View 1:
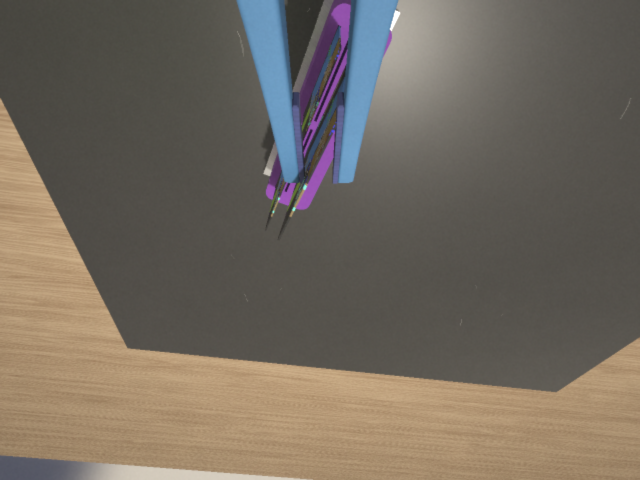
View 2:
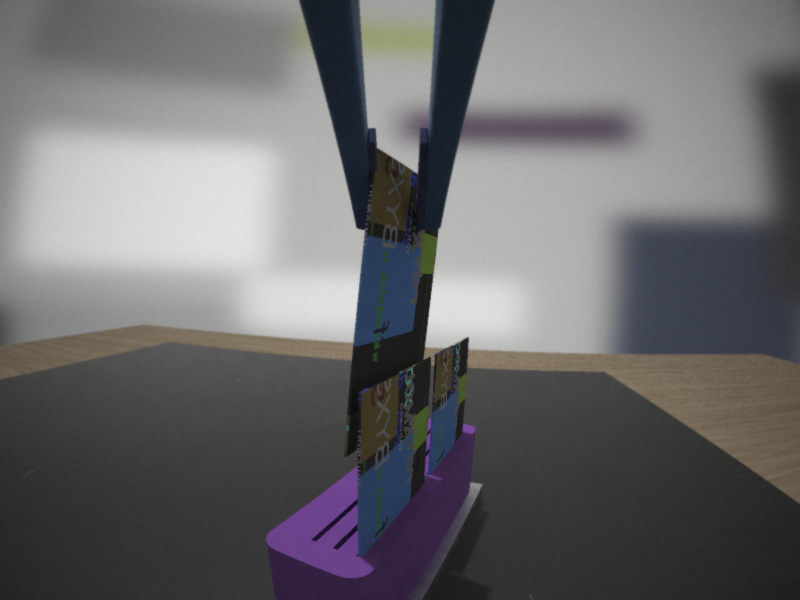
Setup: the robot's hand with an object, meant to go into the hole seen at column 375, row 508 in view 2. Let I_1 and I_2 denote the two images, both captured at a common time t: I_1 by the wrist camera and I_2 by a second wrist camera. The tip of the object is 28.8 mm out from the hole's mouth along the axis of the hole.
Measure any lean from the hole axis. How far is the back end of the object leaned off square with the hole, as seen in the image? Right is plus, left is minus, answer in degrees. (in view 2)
4°

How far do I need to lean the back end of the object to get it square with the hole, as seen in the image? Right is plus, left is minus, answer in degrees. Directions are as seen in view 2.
-4°

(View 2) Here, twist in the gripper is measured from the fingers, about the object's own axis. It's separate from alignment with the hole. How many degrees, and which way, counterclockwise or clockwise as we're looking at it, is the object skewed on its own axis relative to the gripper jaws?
24 degrees clockwise

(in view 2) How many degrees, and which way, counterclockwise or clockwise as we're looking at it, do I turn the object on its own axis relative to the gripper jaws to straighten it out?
24 degrees counterclockwise

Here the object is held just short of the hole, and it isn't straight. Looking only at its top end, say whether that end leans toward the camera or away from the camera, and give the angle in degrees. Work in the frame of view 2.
Toward the camera, 2°

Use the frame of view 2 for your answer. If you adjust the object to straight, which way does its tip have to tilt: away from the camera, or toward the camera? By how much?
Toward the camera, 2 degrees

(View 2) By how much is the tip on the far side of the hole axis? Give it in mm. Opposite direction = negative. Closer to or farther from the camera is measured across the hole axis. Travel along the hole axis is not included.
6.4

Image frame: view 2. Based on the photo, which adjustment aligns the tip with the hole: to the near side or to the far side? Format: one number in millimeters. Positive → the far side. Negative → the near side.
-6.4

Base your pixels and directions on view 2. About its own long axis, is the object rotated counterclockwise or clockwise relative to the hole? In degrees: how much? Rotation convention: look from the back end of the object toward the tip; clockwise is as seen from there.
clockwise, 1°
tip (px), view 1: (326, 109)
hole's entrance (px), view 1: (332, 80)
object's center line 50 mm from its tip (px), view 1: (315, 147)
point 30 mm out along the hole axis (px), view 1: (331, 97)
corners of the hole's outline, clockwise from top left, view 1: (350, 32), (353, 34), (316, 121), (314, 120)
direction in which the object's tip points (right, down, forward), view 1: [0.11, -0.64, 0.76]
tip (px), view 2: (386, 428)
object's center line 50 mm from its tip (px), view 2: (402, 282)
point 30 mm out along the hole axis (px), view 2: (377, 431)
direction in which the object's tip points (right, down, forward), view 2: [-0.11, 0.99, 0.09]
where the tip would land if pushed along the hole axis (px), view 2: (384, 499)
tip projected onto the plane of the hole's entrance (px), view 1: (327, 91)

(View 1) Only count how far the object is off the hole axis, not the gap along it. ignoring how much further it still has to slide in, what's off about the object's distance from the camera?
it's too far

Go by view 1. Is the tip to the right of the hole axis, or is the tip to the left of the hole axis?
left

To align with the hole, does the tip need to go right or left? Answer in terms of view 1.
right
